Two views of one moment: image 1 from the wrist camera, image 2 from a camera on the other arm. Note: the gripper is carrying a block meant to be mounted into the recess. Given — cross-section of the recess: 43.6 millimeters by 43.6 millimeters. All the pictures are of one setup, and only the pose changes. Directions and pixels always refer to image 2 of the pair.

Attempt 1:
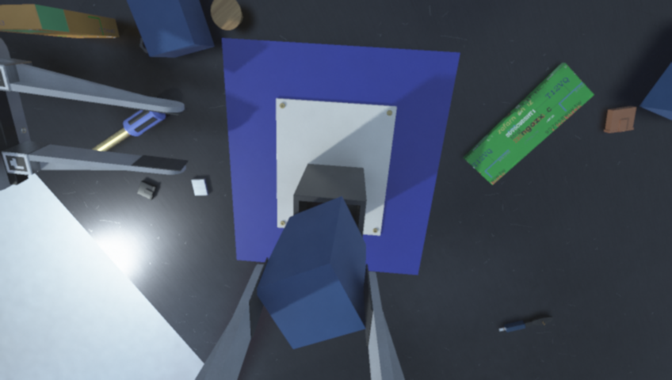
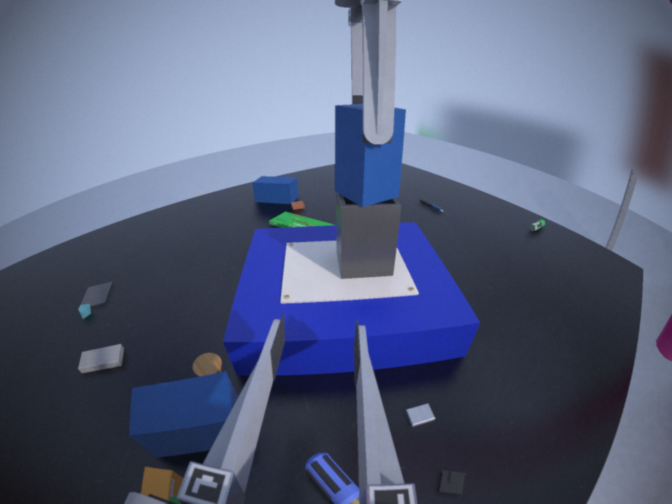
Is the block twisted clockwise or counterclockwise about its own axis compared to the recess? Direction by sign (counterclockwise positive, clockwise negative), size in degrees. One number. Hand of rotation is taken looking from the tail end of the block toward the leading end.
+29
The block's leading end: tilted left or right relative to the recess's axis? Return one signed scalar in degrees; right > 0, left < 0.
-1
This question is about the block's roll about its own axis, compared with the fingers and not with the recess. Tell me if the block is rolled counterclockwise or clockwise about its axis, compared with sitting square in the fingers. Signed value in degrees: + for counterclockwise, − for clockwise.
+29
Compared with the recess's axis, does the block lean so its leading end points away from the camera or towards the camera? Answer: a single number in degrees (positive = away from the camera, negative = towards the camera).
+2
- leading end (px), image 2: [366, 193]
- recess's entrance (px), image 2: [366, 194]
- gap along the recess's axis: 1.1 mm

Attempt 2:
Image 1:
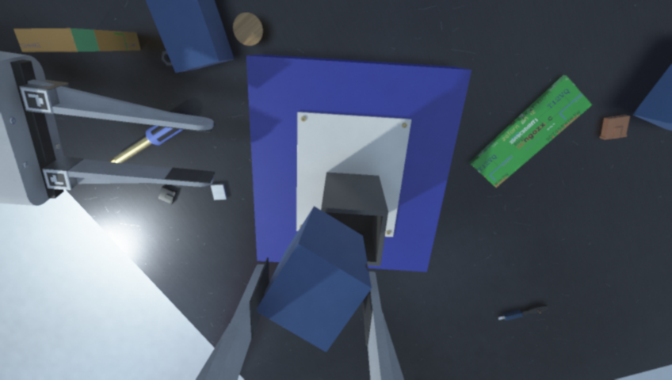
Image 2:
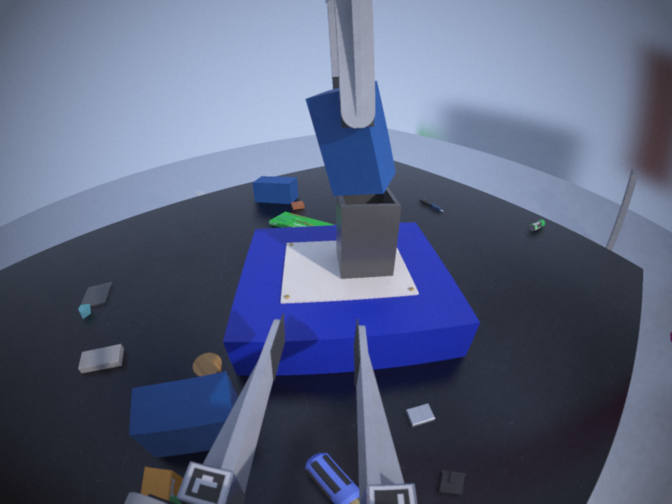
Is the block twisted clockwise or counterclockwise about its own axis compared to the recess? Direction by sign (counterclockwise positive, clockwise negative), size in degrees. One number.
-28
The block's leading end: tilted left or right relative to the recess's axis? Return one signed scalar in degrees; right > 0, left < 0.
+14
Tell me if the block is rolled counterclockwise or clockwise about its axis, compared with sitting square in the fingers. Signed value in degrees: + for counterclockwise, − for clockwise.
-29
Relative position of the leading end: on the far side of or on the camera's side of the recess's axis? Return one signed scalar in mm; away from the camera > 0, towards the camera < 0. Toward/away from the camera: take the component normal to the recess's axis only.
-22.7
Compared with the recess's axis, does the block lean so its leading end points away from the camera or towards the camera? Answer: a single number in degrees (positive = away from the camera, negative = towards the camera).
+4
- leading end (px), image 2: [365, 183]
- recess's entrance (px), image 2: [366, 194]
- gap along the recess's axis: 18.6 mm
